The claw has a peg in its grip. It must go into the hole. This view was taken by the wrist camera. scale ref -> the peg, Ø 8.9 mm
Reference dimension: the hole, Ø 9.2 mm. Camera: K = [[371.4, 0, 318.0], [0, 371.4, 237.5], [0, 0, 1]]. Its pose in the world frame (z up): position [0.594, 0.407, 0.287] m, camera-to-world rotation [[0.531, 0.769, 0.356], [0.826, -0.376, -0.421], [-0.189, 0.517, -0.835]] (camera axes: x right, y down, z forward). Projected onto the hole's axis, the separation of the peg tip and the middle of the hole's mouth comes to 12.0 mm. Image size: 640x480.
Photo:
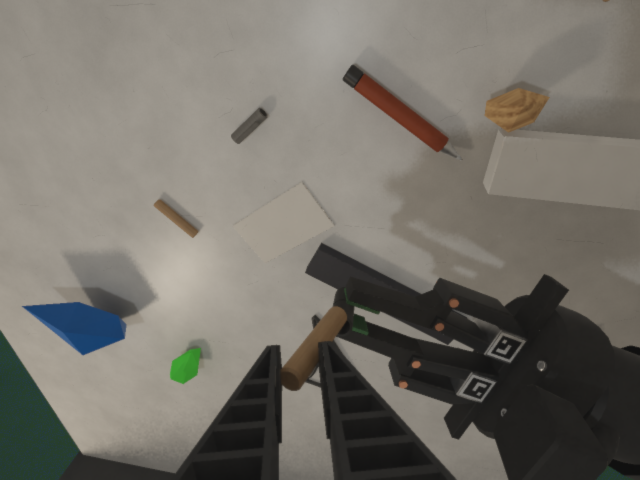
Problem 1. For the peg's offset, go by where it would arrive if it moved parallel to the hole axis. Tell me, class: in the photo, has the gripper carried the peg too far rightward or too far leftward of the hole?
It has carried it too far leftward.
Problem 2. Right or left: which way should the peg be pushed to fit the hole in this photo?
It should be pushed to the right.
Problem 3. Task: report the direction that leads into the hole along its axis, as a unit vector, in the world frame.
[0.19, -0.18, -0.97]
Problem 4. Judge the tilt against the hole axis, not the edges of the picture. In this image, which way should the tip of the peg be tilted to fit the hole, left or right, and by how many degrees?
Left, 15 degrees
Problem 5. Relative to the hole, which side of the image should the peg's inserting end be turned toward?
Left
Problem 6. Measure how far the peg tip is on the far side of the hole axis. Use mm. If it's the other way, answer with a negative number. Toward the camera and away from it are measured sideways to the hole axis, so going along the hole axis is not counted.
-12.4
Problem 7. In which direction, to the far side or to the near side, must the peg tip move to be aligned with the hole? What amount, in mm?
Far side, 12.4 mm
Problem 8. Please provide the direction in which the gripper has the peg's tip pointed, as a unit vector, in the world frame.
[0.31, 0.05, -0.95]
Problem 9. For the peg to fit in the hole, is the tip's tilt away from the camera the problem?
No
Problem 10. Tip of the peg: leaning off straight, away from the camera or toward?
Toward
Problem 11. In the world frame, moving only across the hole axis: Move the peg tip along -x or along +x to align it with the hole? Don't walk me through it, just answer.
+x
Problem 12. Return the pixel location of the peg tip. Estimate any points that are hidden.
(337, 314)
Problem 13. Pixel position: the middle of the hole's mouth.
(340, 326)
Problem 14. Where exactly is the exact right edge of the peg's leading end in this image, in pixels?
(345, 317)
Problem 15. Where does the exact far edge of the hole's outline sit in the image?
(339, 334)
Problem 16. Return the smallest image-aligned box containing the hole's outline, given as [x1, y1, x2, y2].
[331, 317, 350, 334]
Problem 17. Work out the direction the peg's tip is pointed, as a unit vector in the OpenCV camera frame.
[0.38, -0.28, 0.88]
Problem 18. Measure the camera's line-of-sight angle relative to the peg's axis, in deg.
34°
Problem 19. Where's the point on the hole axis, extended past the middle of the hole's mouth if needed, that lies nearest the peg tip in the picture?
(338, 339)
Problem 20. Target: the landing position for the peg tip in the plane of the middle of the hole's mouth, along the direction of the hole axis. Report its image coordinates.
(340, 302)
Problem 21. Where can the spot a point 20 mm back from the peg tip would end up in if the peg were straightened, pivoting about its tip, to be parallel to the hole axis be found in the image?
(333, 339)
